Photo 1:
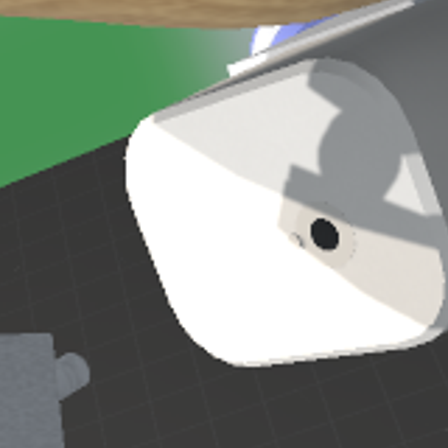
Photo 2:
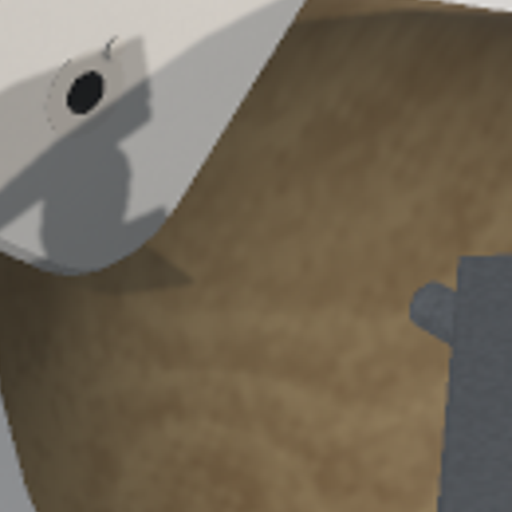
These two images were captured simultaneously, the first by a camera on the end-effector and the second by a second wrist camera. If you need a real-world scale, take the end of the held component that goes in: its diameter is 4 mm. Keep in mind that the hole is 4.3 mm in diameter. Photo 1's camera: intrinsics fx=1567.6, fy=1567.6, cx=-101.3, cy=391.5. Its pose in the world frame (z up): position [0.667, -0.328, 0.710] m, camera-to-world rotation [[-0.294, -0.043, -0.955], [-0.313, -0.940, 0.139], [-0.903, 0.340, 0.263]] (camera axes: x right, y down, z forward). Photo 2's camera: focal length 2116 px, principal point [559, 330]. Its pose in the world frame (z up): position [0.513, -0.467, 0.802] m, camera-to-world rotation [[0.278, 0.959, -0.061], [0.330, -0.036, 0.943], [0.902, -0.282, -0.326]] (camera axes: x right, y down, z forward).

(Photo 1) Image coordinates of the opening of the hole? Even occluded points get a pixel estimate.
[324, 234]

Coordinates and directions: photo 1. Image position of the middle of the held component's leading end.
[80, 366]

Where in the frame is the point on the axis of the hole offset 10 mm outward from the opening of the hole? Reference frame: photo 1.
[272, 264]

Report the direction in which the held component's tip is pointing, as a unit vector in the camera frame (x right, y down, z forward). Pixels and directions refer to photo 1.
[0.76, -0.45, 0.47]

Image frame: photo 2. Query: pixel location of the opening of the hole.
[85, 93]

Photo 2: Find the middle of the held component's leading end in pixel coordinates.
[421, 300]

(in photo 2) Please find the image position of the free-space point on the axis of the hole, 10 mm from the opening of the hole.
[158, 139]

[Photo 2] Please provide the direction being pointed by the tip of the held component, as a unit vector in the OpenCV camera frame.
[-0.75, -0.43, 0.50]

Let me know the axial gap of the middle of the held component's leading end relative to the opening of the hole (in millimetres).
42

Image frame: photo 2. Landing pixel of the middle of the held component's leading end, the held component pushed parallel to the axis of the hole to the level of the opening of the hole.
[93, 90]

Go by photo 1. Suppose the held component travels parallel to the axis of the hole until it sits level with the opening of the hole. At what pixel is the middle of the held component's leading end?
[319, 230]

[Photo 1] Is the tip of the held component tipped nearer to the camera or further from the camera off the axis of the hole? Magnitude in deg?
2° nearer

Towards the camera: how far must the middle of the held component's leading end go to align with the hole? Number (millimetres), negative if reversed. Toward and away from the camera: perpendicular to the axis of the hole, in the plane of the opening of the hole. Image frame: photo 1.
0

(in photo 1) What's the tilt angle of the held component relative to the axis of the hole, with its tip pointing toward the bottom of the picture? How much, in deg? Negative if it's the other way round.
-2
